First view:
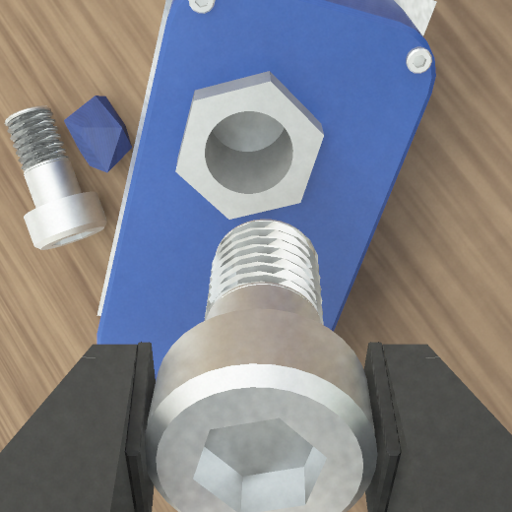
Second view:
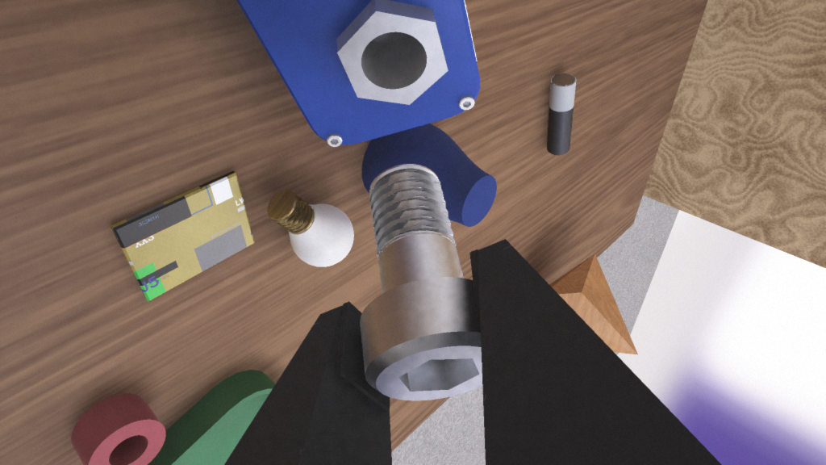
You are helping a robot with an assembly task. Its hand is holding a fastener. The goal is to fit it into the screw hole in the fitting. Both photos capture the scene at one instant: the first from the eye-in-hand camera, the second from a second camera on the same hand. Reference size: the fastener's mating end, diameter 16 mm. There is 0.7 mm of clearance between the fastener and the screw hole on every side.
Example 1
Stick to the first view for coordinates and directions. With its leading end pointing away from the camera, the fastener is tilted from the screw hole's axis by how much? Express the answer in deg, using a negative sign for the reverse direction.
+1
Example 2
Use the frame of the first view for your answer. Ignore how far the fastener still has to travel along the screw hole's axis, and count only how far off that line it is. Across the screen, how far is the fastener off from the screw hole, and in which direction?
2 mm to the right
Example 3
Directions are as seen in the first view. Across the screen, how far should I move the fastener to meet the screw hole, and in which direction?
2 mm to the left
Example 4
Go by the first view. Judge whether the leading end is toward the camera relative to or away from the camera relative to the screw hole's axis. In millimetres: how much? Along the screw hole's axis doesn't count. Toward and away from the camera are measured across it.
0 mm
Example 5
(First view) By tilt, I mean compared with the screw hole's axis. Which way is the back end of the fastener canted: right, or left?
It's canted left.
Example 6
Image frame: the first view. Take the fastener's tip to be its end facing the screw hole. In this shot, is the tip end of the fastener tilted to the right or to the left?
It's tilted to the right.
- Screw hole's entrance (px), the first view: [248, 153]
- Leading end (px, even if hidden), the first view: [265, 263]
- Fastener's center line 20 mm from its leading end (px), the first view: [263, 340]
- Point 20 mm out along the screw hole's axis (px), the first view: [250, 198]
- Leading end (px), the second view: [404, 188]
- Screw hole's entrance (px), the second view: [394, 62]
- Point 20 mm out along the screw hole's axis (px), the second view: [400, 111]
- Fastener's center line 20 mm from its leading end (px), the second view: [418, 263]
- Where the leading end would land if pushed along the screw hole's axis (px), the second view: [389, 67]
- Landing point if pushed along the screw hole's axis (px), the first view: [258, 151]
